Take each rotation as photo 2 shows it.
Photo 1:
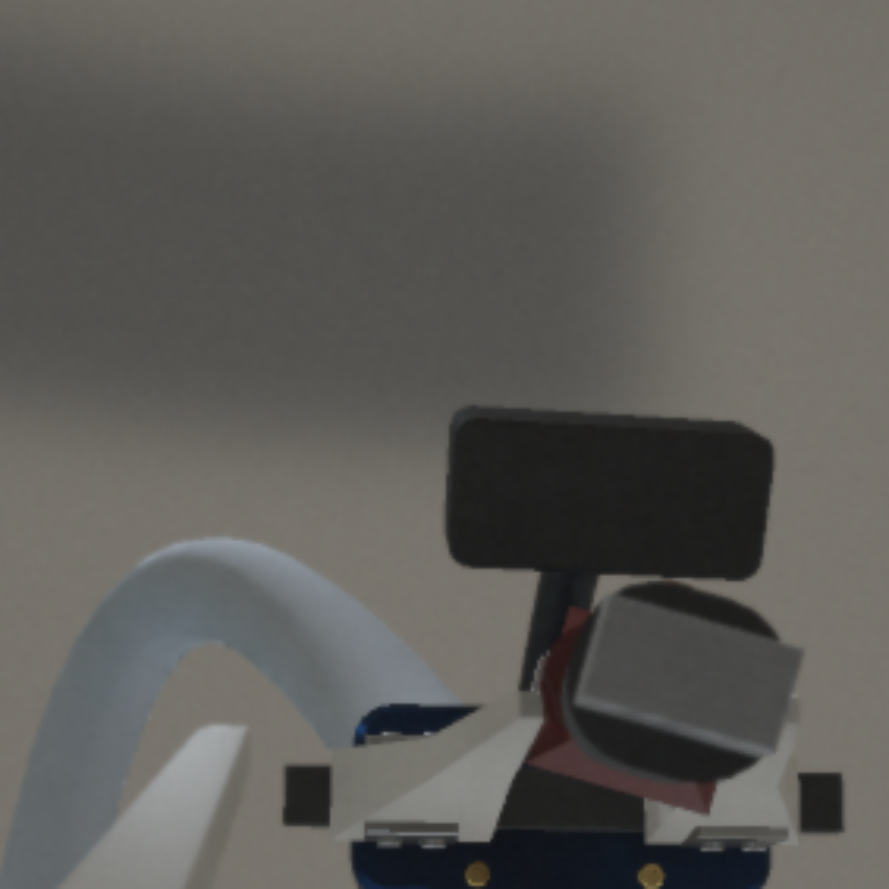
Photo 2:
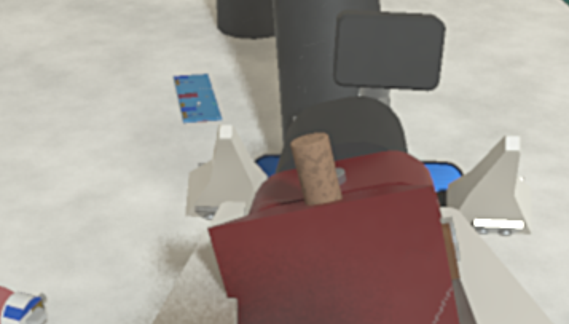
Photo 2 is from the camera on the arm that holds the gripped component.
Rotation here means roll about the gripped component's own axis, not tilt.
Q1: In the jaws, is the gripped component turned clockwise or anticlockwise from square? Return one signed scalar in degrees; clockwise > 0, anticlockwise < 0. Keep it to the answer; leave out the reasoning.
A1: -15
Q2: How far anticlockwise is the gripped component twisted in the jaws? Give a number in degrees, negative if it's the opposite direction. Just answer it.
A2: 15
